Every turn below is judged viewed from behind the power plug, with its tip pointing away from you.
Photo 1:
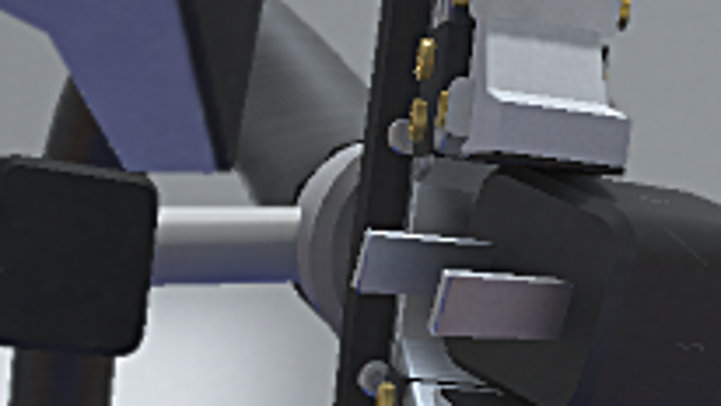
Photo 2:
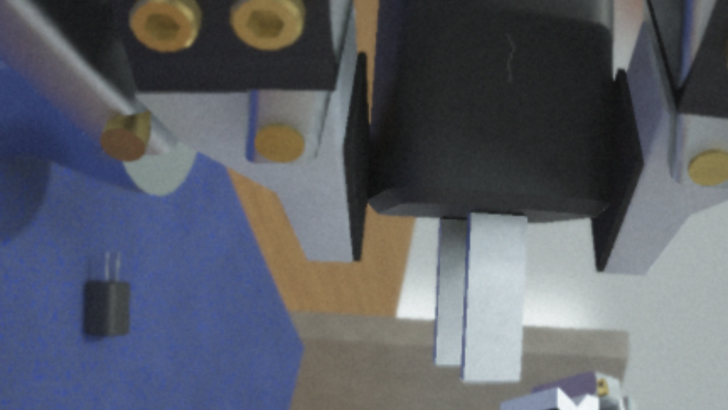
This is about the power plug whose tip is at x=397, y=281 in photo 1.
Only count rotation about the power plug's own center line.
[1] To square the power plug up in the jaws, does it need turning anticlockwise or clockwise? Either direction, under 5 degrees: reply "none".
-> clockwise

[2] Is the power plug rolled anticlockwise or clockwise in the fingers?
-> anticlockwise
